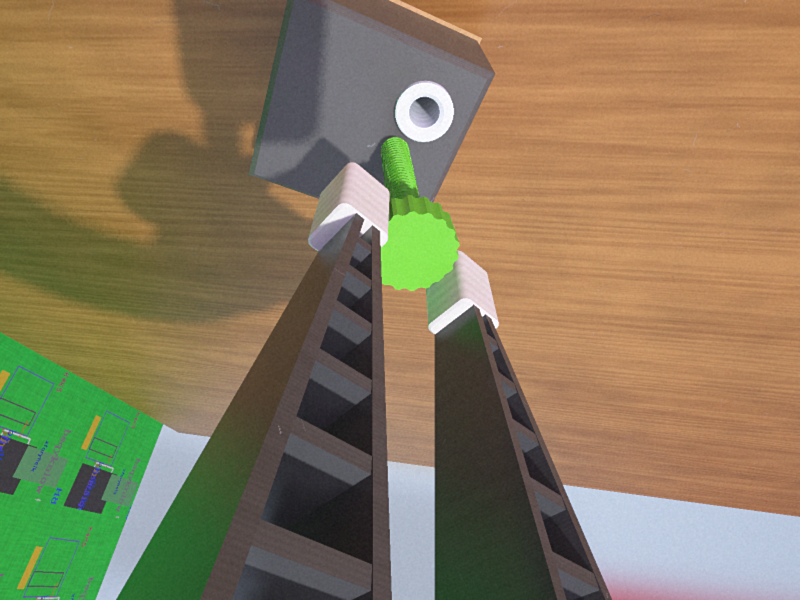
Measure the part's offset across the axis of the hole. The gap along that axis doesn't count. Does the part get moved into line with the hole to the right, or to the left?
right

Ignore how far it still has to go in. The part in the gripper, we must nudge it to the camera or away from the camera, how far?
To the camera, 8.9 mm.

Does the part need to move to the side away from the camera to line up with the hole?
No

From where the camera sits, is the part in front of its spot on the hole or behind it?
behind

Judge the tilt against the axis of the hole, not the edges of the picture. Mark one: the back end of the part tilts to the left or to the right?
right
